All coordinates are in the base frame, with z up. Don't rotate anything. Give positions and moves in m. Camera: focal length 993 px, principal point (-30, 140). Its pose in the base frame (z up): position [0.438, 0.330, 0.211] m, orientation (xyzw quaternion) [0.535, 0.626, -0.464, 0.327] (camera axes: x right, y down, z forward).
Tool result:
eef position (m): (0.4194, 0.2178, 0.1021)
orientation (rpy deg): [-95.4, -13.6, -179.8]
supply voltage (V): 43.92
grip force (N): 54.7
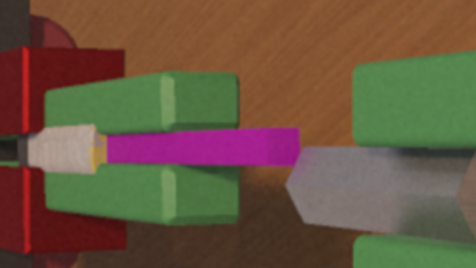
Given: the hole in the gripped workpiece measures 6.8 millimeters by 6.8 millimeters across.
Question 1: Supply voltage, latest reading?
43.92 V

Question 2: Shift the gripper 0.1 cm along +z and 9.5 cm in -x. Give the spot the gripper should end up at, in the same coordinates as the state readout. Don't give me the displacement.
(0.3244, 0.2178, 0.1031)

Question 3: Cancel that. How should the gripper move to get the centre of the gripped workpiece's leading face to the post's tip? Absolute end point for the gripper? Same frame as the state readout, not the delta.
(0.4144, 0.2136, 0.1077)
